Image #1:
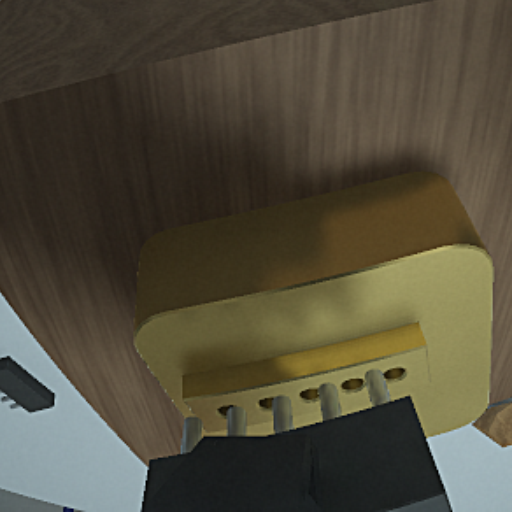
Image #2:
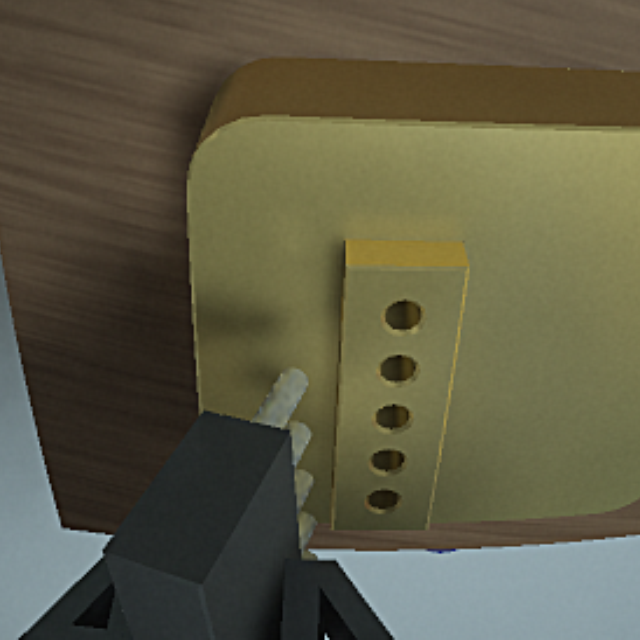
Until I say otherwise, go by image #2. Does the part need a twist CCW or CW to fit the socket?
It needs a 3.7° twist CW.

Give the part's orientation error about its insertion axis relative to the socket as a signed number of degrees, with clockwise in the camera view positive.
-3.7°

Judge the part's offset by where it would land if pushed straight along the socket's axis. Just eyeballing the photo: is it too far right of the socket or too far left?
It's too far left.

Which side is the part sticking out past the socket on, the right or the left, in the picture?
left

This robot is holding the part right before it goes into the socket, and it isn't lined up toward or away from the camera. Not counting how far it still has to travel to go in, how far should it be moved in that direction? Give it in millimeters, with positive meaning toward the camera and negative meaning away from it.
+3 mm

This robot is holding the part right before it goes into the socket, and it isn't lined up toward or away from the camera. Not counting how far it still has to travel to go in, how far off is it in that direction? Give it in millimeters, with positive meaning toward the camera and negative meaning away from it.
-3 mm

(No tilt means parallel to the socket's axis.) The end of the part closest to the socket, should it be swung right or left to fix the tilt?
It should be swung left.

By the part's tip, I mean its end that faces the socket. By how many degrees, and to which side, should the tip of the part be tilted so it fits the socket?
18.5° to the left

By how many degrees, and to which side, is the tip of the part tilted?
18.5° to the right
